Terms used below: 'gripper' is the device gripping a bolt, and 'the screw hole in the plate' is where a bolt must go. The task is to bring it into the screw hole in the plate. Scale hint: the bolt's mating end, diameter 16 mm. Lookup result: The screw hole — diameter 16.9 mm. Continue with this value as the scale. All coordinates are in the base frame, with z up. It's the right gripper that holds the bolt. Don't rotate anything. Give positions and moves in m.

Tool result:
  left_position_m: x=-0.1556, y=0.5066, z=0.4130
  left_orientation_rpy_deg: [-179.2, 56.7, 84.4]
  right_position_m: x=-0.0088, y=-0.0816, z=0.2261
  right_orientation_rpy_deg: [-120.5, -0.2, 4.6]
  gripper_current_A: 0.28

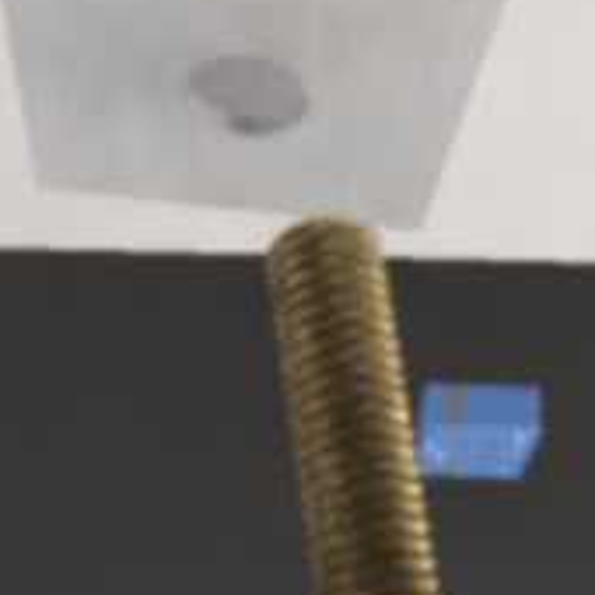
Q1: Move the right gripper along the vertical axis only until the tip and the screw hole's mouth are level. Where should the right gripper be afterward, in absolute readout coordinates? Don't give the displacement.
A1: x=-0.0088, y=-0.0816, z=0.2057
